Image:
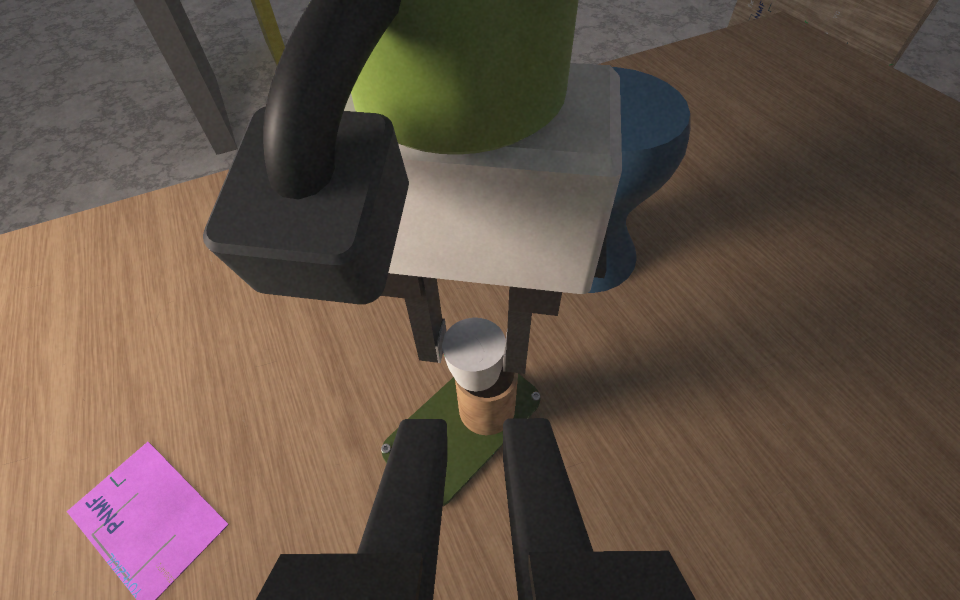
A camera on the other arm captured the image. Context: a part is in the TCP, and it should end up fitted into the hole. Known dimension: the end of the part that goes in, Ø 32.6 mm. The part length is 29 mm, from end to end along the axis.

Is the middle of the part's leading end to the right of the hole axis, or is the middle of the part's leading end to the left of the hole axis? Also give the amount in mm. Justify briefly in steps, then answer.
Lower end at (476, 370), hole at (486, 372)
Gap along the axis ≈ 2.2 mm
Pushed straight in, it lands at (476, 372)
Its miss has a component of 9.4 px to the left
Scale that way ≈ 1.7 px/mm
Offset = 9.4 / 1.7 = 5.5 mm
Final answer: Left, 5.5 mm
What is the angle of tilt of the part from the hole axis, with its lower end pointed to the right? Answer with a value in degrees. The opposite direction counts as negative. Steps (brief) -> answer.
Lower end at (476, 370)
20 mm back along its center line: (474, 352)
If it were straight, that would be at (475, 352)
The difference has a component of 1.1 px to the left
At about 1.81 px/mm, that's 1.1 / 1.81 = 0.6 mm
Its top leans asin(0.6 / 20) = 2° that way, so its lower end points to the right
Final answer: 2
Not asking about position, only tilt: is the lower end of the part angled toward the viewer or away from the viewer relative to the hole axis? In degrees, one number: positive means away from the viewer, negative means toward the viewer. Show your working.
Lower end at (476, 370)
20 mm back along its center line: (474, 352)
If it were straight, that would be at (475, 352)
The difference has a component of 0.9 px away from the viewer
At about 1.56 px/mm, that's 0.9 / 1.56 = 0.6 mm
Its top leans asin(0.6 / 20) = 2° that way, so its lower end points toward the viewer
Final answer: -2
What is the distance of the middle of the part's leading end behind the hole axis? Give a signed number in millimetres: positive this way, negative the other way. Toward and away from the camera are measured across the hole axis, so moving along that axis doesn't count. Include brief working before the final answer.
Lower end at (476, 370), hole at (486, 372)
Gap along the axis ≈ 2.2 mm
Pushed straight in, it lands at (476, 372)
Its miss has a component of 0.2 px away from the viewer
Scale that way ≈ 1.51 px/mm
Offset = 0.2 / 1.51 = 0.1 mm
Final answer: 0.1
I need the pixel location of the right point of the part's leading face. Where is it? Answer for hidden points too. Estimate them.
(499, 369)
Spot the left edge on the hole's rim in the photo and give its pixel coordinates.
(458, 373)
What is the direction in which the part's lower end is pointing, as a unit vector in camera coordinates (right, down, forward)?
[0.05, 0.62, 0.78]
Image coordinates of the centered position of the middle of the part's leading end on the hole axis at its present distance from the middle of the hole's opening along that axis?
(486, 370)
